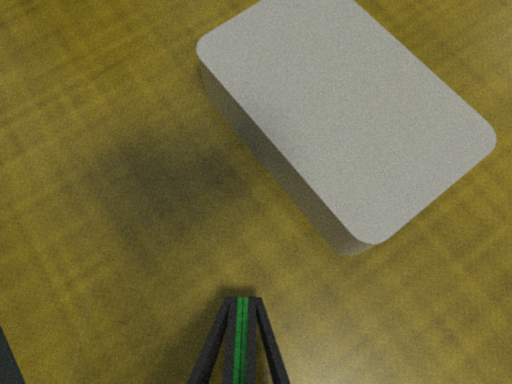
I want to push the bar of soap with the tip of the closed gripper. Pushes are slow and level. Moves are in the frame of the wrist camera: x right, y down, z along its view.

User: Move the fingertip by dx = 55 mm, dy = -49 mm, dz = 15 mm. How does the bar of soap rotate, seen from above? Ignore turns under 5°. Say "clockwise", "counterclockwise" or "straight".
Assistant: counterclockwise
